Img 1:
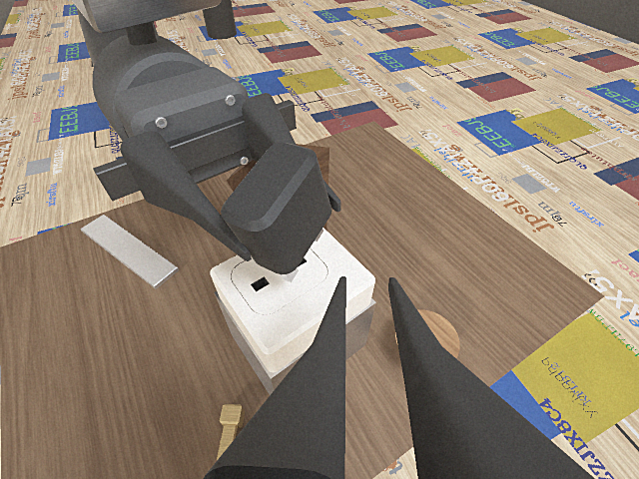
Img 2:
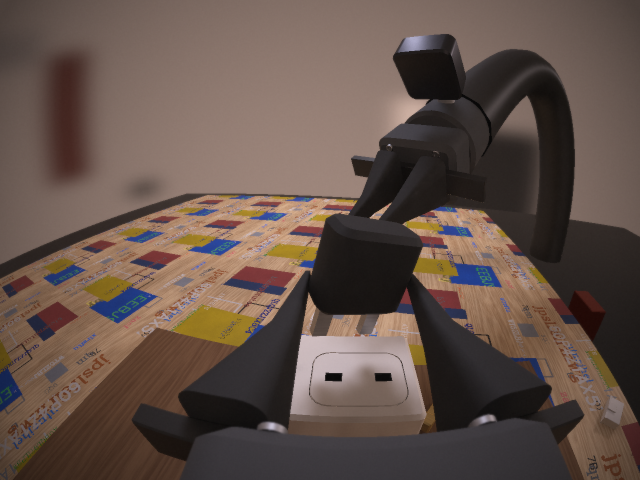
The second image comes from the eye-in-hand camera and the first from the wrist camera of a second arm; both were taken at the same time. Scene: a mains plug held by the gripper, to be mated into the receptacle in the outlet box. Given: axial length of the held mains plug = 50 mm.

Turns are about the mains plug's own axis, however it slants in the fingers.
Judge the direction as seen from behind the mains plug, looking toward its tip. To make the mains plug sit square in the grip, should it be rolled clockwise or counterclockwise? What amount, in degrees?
22° clockwise

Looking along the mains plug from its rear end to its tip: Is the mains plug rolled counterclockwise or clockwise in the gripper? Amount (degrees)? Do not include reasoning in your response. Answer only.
22° counterclockwise

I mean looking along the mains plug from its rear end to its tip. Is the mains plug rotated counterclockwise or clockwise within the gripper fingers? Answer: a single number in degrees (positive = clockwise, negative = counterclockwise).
-22
